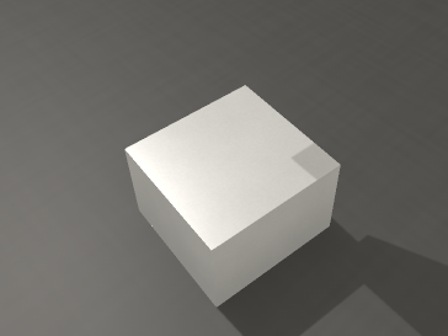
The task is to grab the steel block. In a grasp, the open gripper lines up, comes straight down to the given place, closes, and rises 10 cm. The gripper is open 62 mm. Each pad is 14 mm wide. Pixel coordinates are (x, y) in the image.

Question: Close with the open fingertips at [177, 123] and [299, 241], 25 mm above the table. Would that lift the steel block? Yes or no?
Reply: Yes
